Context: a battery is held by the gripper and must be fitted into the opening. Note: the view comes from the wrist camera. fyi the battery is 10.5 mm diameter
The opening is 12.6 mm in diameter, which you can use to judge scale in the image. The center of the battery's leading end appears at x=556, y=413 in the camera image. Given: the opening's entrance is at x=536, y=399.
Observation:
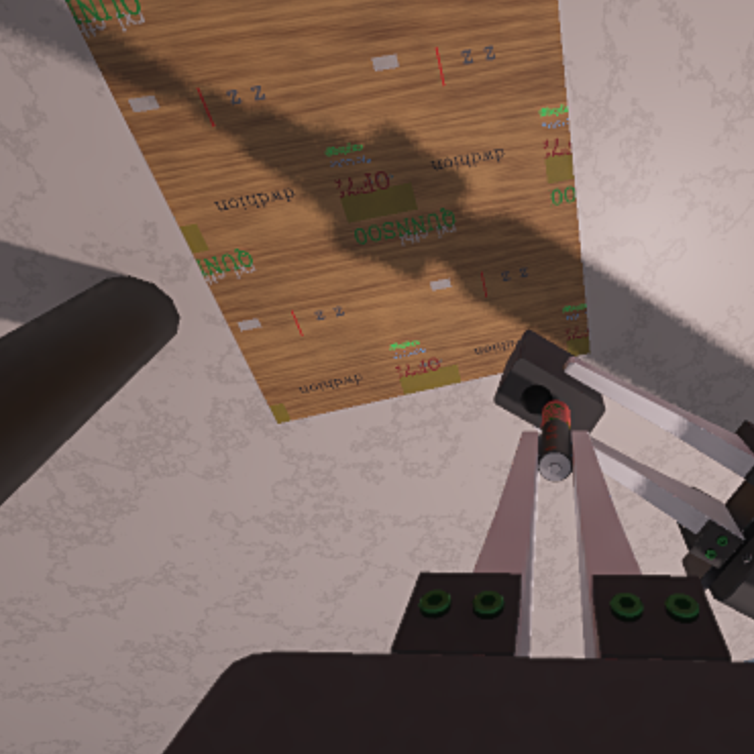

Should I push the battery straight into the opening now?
No. Move the battery 8 mm left and 4 mm toward the camera. Then push it straight in.
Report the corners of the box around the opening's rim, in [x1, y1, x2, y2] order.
[520, 384, 552, 414]
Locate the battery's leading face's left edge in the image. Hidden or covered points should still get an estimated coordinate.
x=543, y=412
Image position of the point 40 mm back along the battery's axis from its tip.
x=555, y=461
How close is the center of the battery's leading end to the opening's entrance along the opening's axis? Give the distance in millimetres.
3 mm
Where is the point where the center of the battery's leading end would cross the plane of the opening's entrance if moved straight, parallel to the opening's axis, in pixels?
x=556, y=410
